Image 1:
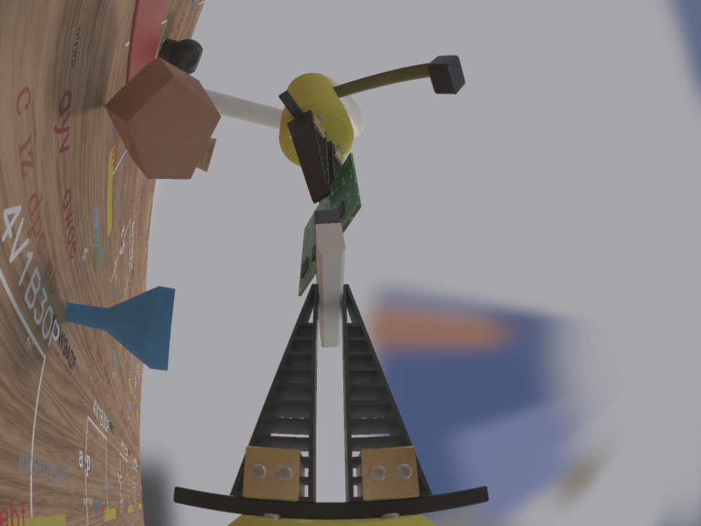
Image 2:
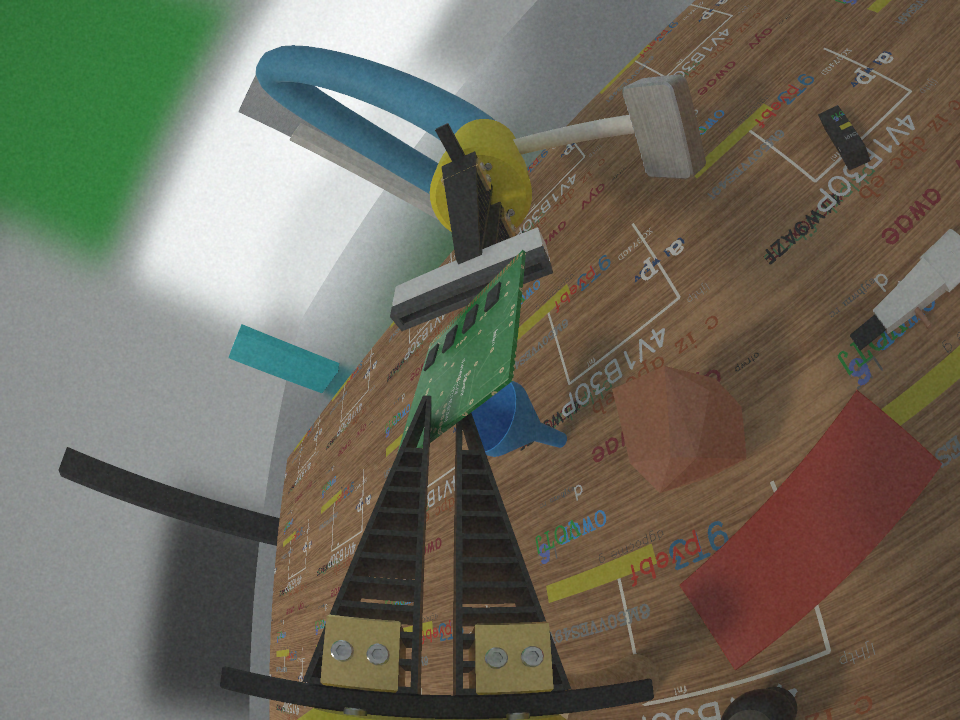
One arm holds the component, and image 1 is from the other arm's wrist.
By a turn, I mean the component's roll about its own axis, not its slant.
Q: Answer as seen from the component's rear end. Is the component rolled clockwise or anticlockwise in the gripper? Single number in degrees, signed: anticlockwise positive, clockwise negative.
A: -32
